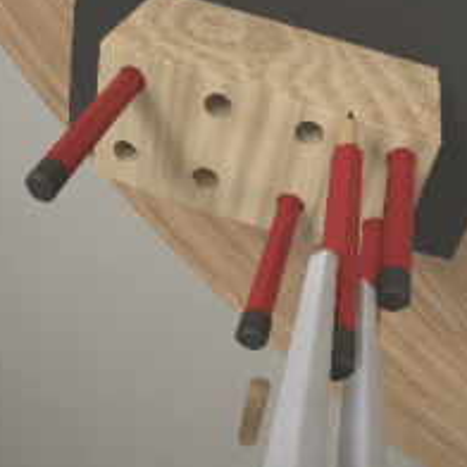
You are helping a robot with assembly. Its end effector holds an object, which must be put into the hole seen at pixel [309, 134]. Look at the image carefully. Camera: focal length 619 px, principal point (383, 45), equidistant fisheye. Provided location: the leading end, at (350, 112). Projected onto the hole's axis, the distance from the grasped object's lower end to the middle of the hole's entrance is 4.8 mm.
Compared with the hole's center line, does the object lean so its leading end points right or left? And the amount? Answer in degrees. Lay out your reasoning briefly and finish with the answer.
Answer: Leading end at (350, 112)
50 mm back along its center line: (342, 220)
If it were straight, that would be at (329, 211)
The difference has a component of 14.3 px right
At about 3.94 px/mm, that's 14.3 / 3.94 = 3.6 mm
Its back end leans asin(3.6 / 50) = 4° that way, so its leading end points left
=> Left, 4 degrees
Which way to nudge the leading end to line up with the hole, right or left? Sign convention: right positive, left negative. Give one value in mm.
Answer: -11.4
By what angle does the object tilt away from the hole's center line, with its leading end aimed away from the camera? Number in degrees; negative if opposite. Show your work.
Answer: Leading end at (350, 112)
50 mm back along its center line: (342, 220)
If it were straight, that would be at (329, 211)
The difference has a component of 5.5 px away from the camera
At about 2.96 px/mm, that's 5.5 / 2.96 = 1.9 mm
Its back end leans asin(1.9 / 50) = 2° that way, so its leading end points toward the camera
=> -2
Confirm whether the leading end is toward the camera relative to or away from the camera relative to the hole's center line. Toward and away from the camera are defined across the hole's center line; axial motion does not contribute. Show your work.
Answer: Leading end at (350, 112), hole at (309, 134)
Gap along the axis ≈ 4.8 mm
Pushed straight in, it lands at (352, 105)
Its miss has a component of 39.1 px toward the camera
Scale that way ≈ 2.53 px/mm
Offset = 39.1 / 2.53 = 15.5 mm
=> Toward
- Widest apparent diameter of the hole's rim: 30 px
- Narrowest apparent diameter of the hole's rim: 25 px
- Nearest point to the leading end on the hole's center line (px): (307, 142)
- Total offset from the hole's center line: 19.2 mm
